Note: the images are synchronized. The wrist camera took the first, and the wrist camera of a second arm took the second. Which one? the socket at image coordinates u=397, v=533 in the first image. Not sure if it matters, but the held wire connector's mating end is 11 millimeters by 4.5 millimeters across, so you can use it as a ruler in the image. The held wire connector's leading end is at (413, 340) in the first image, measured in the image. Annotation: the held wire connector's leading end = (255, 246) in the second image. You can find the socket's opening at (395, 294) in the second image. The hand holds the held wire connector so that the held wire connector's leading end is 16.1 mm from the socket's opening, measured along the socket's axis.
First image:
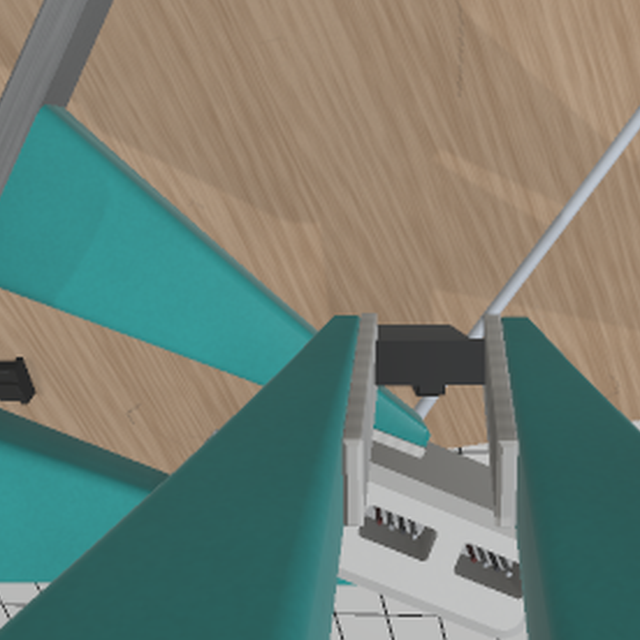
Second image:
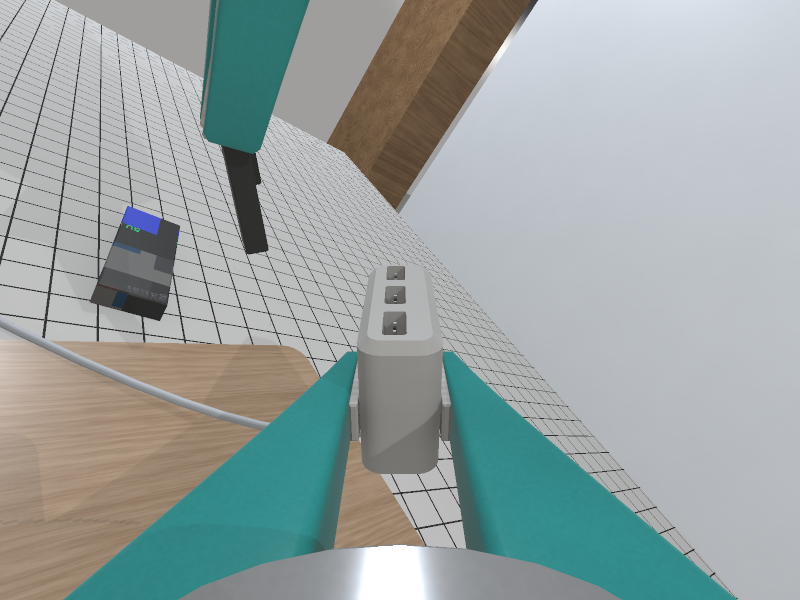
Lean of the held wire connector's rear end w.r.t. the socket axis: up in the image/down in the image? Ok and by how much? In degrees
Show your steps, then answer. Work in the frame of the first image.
Leading end at (413, 340)
20 mm back along its center line: (424, 355)
If it were straight, that would be at (425, 367)
The difference has a component of 12.3 px up in the image
At about 8.3 px/mm, that's 12.3 / 8.3 = 1.5 mm
Its rear end leans asin(1.5 / 20) = 4° that way, so its leading end points down in the image
Answer: Up, 4°
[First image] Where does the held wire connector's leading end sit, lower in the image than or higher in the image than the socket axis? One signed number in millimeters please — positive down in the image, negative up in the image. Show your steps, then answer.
Leading end at (413, 340), socket at (397, 533)
Gap along the axis ≈ 16.1 mm
Pushed straight in, it lands at (405, 324)
Its miss has a component of 208.9 px up in the image
Scale that way ≈ 6.48 px/mm
Offset = 208.9 / 6.48 = 32.2 mm
Answer: -32.2
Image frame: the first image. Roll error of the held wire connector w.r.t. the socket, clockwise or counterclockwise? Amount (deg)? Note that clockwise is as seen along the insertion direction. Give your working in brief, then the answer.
Across its leading end, its midline runs from (373, 341) to (452, 340)
Matched to the socket, that would run from (377, 325) to (449, 356)
So it's rolled about 22° counterclockwise
Answer: Counterclockwise, 22°
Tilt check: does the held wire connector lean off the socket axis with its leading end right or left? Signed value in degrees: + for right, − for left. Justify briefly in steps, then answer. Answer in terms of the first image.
Leading end at (413, 340)
20 mm back along its center line: (424, 355)
If it were straight, that would be at (425, 367)
The difference has a component of 0.3 px left
At about 8.26 px/mm, that's 0.3 / 8.26 = 0.0 mm
Its rear end leans asin(0.0 / 20) = 0° that way
Answer: 0
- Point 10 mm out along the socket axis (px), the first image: (401, 556)
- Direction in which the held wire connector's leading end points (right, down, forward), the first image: [-0.08, 0.08, 0.99]
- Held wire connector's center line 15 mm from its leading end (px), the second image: (240, 175)
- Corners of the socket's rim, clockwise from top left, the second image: (385, 285), (405, 285), (405, 303), (384, 303)
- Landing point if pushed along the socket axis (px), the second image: (264, 313)
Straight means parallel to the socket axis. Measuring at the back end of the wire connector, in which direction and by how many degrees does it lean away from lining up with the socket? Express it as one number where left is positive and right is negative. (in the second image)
+4°
